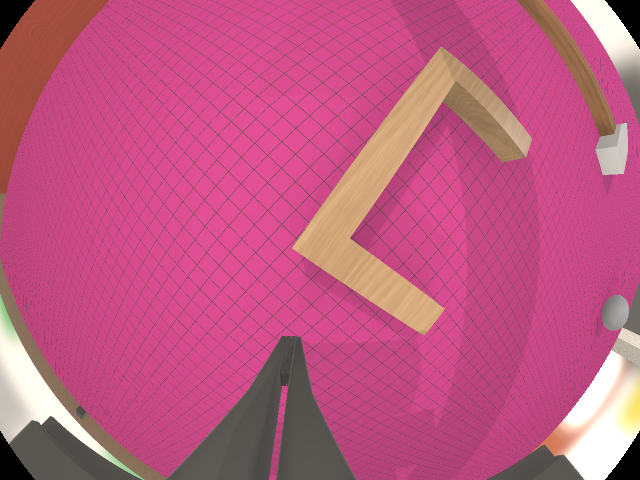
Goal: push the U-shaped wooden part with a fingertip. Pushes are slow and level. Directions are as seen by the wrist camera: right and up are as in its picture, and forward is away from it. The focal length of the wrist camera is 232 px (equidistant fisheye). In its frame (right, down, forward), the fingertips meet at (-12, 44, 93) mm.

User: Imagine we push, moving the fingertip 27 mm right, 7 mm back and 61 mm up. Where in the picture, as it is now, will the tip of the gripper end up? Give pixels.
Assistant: (359, 194)

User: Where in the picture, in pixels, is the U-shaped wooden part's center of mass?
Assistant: (420, 163)

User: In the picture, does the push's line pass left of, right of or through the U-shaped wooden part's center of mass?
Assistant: Left of it

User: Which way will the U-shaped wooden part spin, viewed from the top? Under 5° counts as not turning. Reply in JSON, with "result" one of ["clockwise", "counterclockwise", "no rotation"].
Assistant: {"result": "clockwise"}
